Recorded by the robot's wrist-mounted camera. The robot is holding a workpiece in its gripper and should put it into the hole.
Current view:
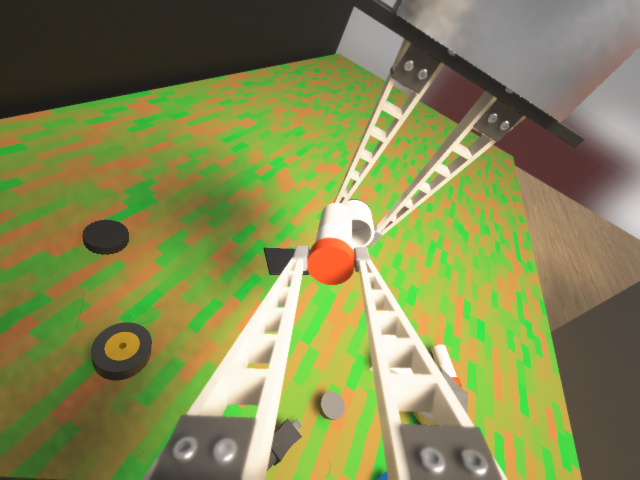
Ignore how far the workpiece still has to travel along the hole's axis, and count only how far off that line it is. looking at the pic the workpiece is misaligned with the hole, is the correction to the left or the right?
to the right
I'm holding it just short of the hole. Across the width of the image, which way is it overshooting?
To the left.
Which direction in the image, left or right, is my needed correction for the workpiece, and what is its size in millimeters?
Right, 12 mm
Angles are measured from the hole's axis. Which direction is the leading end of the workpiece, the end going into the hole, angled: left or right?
right
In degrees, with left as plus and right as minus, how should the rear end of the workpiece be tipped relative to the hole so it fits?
-3°
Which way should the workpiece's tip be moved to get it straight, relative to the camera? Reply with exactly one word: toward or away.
toward
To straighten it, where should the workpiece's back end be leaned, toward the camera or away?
It should be leaned away from the camera.
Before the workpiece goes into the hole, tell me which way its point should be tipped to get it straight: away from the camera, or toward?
Toward
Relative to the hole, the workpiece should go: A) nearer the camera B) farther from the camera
B
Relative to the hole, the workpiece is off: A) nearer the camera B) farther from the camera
A
